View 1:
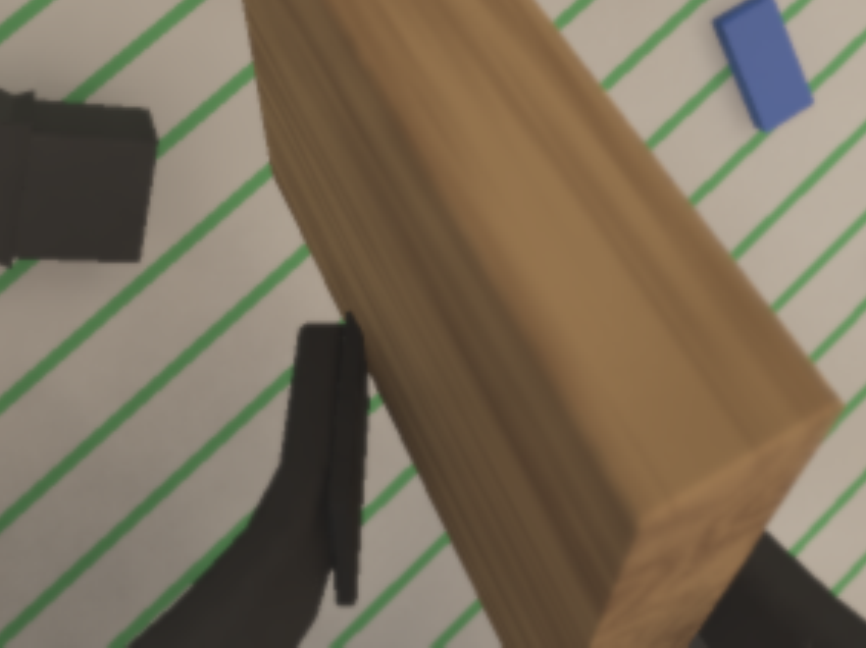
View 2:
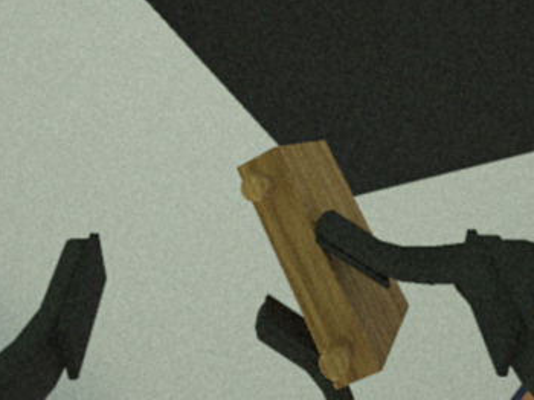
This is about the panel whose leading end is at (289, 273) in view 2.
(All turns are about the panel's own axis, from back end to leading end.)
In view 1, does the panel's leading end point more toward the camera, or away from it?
away

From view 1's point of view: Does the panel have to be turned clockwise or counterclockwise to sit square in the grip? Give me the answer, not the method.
clockwise

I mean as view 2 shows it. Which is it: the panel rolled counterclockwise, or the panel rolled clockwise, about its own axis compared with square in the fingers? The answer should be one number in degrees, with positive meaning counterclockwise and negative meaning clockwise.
-27

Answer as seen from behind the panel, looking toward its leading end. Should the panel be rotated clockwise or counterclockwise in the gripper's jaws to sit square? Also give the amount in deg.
27° clockwise
